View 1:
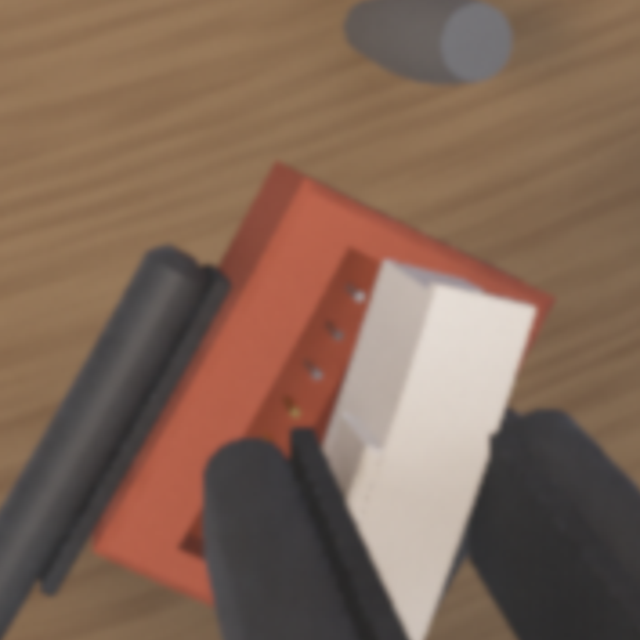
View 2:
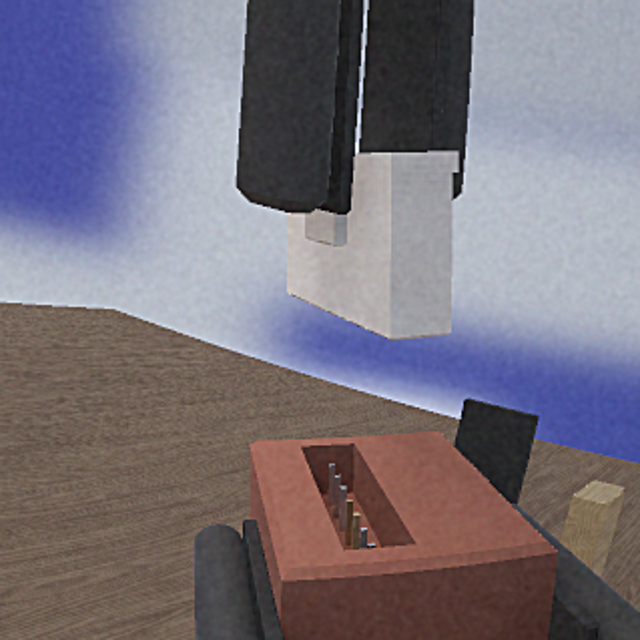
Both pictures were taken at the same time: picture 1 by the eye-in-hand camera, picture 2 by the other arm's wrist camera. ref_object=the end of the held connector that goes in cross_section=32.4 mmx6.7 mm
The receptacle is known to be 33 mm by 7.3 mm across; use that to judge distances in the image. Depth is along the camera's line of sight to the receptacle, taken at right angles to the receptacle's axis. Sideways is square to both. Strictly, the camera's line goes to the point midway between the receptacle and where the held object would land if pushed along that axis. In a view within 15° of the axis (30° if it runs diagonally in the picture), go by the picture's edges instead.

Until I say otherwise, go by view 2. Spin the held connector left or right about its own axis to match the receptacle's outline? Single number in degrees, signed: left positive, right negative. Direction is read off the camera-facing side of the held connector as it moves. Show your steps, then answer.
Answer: Across its leading end, its midline runs from (330, 314) to (384, 310)
Matched to the receptacle, that would run from (329, 313) to (386, 311)
So it's rolled about 11° right
Answer: 11

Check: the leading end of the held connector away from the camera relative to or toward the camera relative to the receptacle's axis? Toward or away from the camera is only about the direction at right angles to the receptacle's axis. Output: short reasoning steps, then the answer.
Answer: View 2: leading end at (357, 312), receptacle at (350, 488)
View 1: leading end at (361, 457), receptacle at (297, 417)
Let g be the gap along the axis, d the offset away from view 2's camera, and s the offset to the right in view 2
s ≈ 0.5 mm
In view 2 it looks 20.3 mm out along the axis: 0.93 g + 0.37 d = 20.3
In view 1 it looks 2.5 mm across the axis (right is positive): 0.94 d + 0.35 s = 2.5
Solving: g = 20.8 mm, d = 2.5 mm
Answer: Away

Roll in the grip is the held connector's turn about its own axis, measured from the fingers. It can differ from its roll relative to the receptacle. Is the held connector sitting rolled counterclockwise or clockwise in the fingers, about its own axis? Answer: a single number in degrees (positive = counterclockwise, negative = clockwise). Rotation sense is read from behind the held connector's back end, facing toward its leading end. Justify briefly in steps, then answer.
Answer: Across its leading end, its midline runs from (330, 314) to (384, 310)
Square in the fingers, that would run from (335, 315) to (379, 309)
So it's rolled about 19° clockwise
Answer: -19

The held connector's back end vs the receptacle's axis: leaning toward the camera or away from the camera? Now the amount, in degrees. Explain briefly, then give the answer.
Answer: If it were straight, the held connector would be seen about 80° from end-on
It's seen about 80° from end-on
Its back end leans 80 - 80 = 0°
Answer: 0 deg
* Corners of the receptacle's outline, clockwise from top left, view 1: (348, 246), (417, 279), (246, 579), (176, 548)
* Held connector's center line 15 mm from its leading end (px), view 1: (401, 512)
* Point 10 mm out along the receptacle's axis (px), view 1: (315, 444)
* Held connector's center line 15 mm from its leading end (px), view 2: (358, 182)
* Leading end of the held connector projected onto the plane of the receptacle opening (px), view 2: (354, 481)
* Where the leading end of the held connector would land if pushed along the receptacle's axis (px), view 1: (319, 399)

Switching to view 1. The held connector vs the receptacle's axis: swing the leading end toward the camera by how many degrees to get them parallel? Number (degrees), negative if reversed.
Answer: 0

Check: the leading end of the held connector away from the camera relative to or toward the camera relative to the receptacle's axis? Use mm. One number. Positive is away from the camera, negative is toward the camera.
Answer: -0.3

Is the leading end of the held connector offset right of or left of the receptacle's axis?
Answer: Right

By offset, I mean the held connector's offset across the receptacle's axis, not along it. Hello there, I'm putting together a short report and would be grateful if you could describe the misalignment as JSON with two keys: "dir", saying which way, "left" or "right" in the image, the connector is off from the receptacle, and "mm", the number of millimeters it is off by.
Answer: {"dir": "right", "mm": 2.6}
